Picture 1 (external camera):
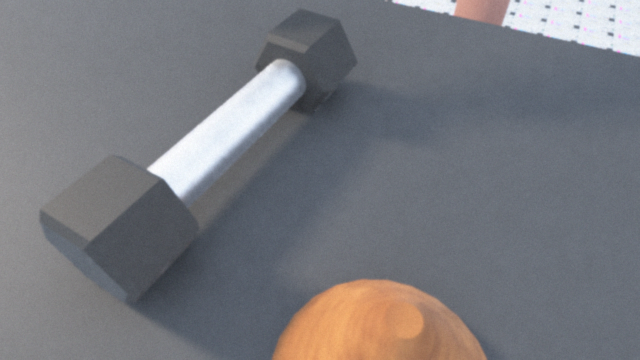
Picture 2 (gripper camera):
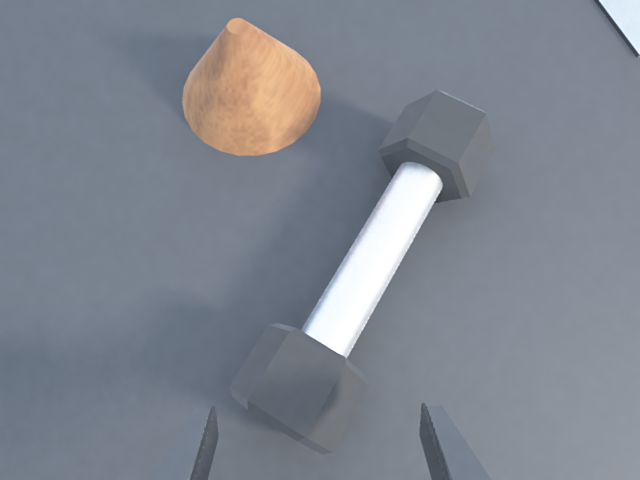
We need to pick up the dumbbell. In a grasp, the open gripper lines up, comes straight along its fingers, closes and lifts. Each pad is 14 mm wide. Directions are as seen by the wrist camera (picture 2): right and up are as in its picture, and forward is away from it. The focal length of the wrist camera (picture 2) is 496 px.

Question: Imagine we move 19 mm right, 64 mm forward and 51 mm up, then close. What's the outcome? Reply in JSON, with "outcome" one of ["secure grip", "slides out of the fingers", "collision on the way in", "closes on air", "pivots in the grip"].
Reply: {"outcome": "slides out of the fingers"}

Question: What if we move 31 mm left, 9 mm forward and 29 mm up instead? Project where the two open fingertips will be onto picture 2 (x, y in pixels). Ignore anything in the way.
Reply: (139, 332) and (331, 330)

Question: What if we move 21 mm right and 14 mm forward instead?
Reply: (279, 407) and (467, 405)

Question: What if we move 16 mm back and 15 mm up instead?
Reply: (207, 392) and (430, 390)

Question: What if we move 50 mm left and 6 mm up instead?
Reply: (74, 404) and (277, 402)
